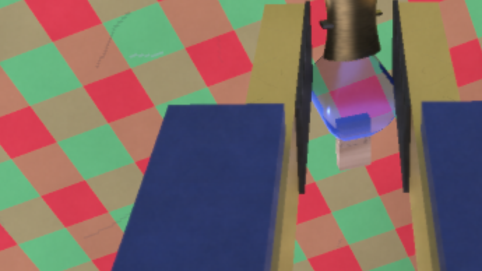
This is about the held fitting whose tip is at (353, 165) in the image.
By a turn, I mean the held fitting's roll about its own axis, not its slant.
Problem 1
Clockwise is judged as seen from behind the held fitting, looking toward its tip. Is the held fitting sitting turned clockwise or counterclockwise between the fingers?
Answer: Counterclockwise
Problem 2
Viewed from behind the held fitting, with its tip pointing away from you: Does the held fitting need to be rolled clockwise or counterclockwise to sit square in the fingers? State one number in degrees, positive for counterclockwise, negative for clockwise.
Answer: -18
